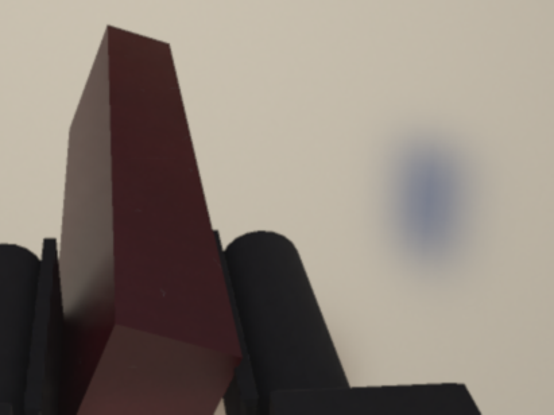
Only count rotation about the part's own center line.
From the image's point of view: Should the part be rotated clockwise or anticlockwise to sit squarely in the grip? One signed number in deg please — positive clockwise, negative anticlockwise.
-22
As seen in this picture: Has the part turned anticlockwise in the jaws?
No
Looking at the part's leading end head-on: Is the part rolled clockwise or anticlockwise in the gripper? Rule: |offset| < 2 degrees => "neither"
Anticlockwise
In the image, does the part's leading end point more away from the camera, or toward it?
Away
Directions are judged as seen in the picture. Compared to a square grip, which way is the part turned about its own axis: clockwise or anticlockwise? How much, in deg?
22 degrees clockwise
